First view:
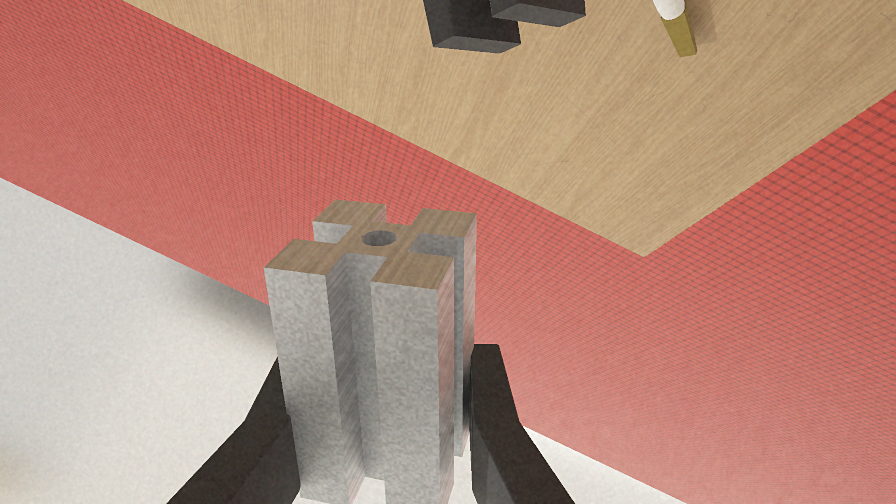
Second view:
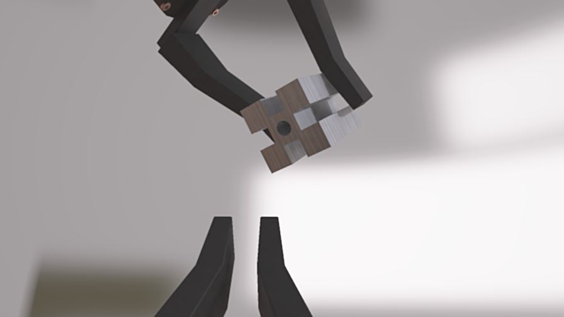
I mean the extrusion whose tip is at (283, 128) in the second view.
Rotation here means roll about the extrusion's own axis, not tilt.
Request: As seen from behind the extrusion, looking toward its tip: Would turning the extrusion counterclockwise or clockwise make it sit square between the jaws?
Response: clockwise

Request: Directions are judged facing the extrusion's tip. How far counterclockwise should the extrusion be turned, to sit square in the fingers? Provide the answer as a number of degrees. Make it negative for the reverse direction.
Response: 14

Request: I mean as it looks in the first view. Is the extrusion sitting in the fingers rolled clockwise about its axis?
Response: yes
